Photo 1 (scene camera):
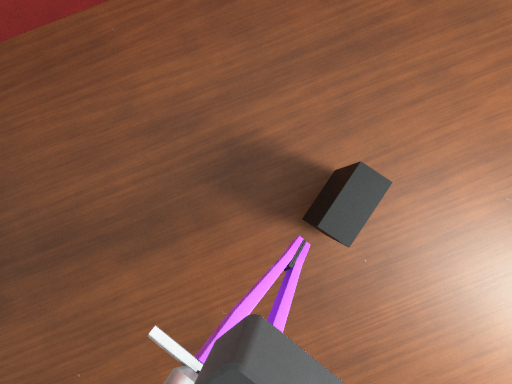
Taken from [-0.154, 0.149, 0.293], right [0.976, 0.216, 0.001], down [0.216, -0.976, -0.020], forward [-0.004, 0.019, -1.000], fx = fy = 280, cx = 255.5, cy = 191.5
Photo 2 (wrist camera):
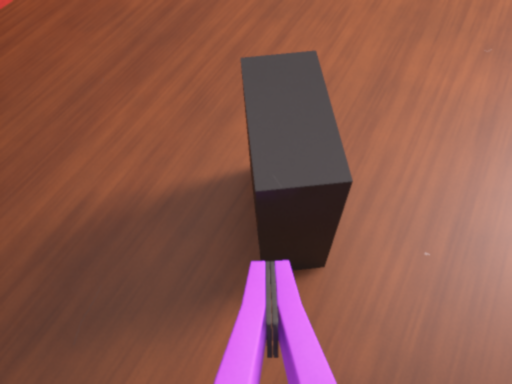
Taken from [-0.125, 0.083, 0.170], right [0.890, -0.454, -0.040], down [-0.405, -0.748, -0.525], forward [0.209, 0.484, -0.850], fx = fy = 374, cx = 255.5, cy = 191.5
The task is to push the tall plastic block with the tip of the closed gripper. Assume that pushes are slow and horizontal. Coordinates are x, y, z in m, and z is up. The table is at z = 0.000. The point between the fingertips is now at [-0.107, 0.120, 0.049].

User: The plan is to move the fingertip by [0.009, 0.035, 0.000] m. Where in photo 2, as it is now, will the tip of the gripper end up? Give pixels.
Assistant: [247, 188]

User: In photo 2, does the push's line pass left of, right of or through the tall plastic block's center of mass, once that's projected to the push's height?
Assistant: Left of it

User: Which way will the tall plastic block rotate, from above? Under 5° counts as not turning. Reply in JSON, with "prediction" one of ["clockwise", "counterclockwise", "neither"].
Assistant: {"prediction": "clockwise"}
